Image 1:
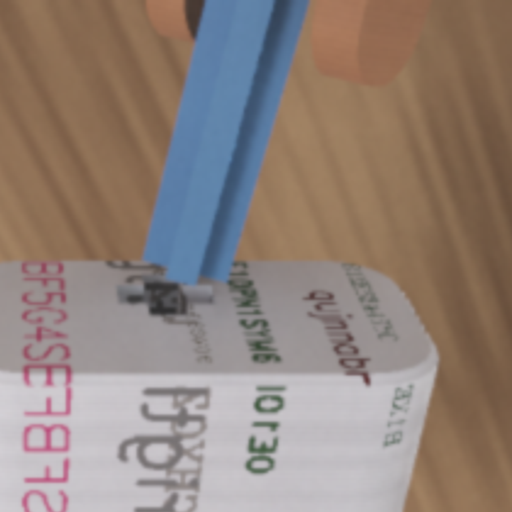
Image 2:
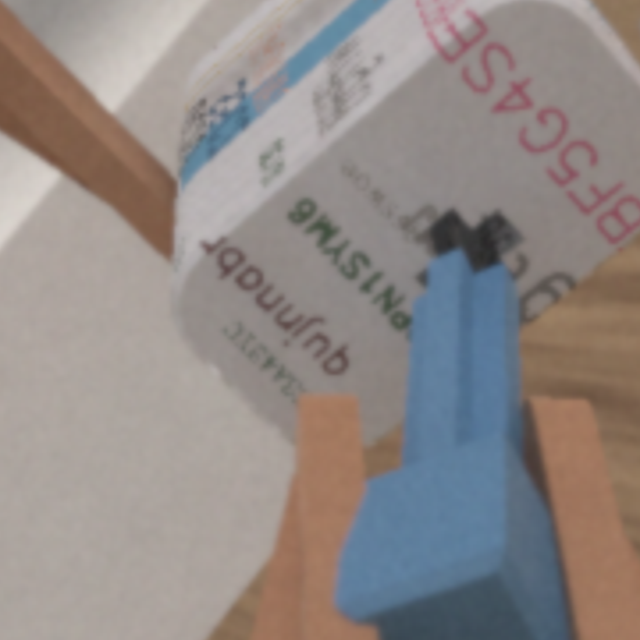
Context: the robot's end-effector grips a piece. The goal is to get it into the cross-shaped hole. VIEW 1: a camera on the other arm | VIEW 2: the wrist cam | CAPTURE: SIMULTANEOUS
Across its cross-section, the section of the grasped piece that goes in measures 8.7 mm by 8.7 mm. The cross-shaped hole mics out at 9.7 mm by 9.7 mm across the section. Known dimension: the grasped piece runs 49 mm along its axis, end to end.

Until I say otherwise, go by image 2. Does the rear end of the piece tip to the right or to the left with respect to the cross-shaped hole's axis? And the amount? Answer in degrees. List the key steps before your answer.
Leading end at (465, 294)
30 mm back along its center line: (461, 486)
If it were straight, that would be at (515, 452)
The difference has a component of 62.6 px to the left
At about 13.66 px/mm, that's 62.6 / 13.66 = 4.6 mm
Its rear end leans asin(4.6 / 30) = 9° that way, so its leading end points to the right
Final answer: Left, 9°

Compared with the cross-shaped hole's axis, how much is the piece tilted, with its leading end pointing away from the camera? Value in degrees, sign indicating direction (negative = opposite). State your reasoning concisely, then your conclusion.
Leading end at (465, 294)
30 mm back along its center line: (461, 486)
If it were straight, that would be at (515, 452)
The difference has a component of 18.5 px further from the camera
At about 11.78 px/mm, that's 18.5 / 11.78 = 1.6 mm
Its rear end leans asin(1.6 / 30) = 3° that way, so its leading end points nearer to the camera
Final answer: -3

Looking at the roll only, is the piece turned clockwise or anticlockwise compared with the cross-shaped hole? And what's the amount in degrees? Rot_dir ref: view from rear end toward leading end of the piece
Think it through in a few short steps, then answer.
Across its leading end, its midline runs from (420, 312) to (511, 276)
Matched to the cross-shaped hole, that would run from (427, 321) to (504, 266)
So it's rolled about 15° clockwise
Final answer: Clockwise, 15°

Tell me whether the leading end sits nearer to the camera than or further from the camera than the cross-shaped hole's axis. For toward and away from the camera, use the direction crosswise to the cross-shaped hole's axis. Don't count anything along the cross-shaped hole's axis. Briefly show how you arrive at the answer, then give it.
Image 2: leading end at (465, 294), cross-shaped hole at (469, 258)
Image 1: leading end at (186, 265), cross-shaped hole at (165, 294)
Let g be the gap along the axis, d the offset away from image 2's camera, and s the offset to the right in image 2
s ≈ -1.3 mm
In image 2 it looks 2.9 mm out along the axis: 0.39 g + 0.92 d + 0.01 s = 2.9
In image 1 it looks 2.9 mm out along the axis: 0.91 g + 0.41 d + 0.11 s = 2.9
Solving: g = 2.4 mm, d = 2.2 mm
Final answer: Further

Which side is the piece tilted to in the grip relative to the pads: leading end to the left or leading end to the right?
Right

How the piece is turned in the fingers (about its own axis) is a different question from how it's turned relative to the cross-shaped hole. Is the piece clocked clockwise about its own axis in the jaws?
No
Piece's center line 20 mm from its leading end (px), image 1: (242, 59)
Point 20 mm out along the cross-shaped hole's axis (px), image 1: (182, 88)
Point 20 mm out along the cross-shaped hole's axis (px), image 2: (501, 352)
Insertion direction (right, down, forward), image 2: [0.00, -0.44, 0.90]
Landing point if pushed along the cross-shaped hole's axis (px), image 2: (462, 284)
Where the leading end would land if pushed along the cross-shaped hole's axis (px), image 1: (184, 288)
